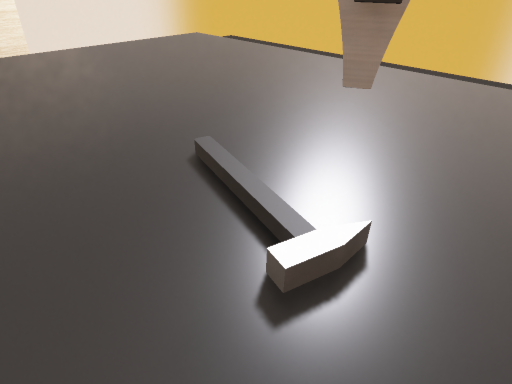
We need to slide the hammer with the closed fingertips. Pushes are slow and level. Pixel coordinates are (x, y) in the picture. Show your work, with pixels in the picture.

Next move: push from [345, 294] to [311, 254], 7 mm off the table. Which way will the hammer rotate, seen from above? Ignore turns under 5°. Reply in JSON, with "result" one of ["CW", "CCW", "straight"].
Center of mass: [303, 241]
The line of the push goes through the center of mass.
That leaves almost no lever to turn it.
Answer: {"result": "straight"}
